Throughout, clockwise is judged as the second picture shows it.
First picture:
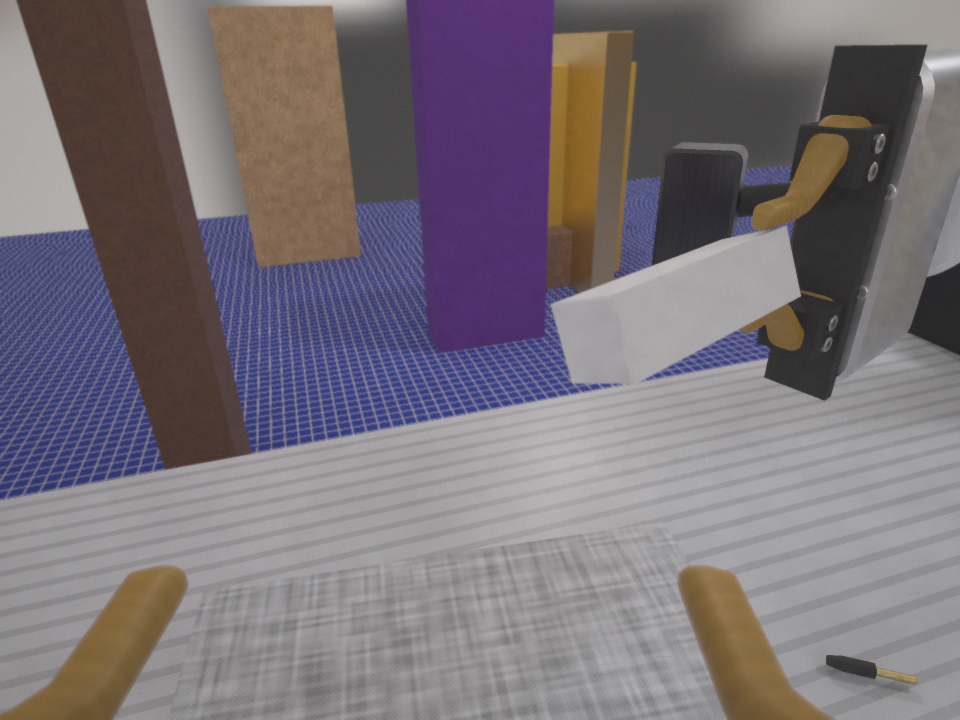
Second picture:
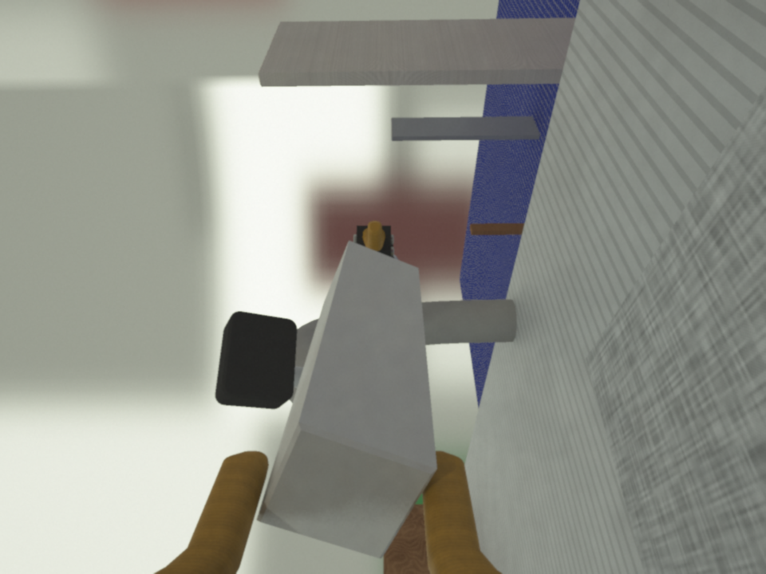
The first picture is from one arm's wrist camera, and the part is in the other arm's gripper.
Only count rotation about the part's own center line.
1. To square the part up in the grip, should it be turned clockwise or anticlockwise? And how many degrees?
anticlockwise, 23°
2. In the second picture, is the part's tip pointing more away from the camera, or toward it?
away
